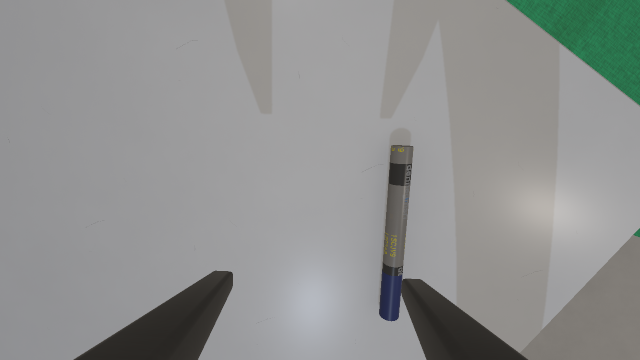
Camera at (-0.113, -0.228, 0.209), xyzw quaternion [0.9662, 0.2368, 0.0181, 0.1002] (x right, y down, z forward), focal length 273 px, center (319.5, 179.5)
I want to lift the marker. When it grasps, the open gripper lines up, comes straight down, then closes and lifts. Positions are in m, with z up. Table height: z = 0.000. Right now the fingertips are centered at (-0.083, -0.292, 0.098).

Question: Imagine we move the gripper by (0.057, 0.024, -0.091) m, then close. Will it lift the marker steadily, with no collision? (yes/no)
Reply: yes

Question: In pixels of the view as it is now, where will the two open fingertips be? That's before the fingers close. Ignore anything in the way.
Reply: (350, 220) and (447, 224)

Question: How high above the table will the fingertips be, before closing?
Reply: 0.007 m
